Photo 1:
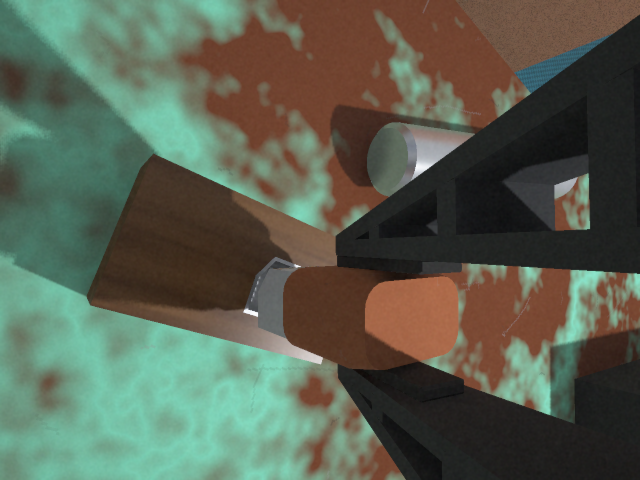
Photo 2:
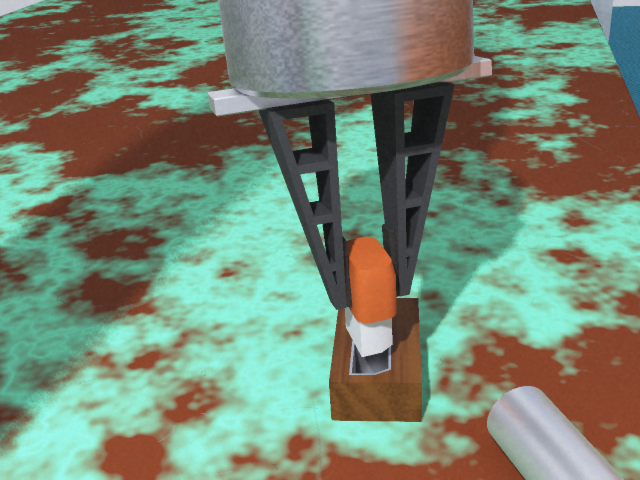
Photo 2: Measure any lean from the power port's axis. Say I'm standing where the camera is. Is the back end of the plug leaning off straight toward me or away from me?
Toward
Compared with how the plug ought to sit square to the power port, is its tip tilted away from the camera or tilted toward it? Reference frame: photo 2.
Away from the camera
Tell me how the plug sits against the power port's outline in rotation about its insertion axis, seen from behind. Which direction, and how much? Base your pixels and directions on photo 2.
Counterclockwise, 21 degrees
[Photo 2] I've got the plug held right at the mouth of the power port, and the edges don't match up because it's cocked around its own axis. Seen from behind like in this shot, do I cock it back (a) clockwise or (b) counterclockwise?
a
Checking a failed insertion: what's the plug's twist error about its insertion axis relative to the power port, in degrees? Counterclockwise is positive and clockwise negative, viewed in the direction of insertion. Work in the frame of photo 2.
21°
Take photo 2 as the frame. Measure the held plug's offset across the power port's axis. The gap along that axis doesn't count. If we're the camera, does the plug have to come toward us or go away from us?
toward us
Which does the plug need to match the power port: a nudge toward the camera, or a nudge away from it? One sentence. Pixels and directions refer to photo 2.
It needs a nudge toward the camera.
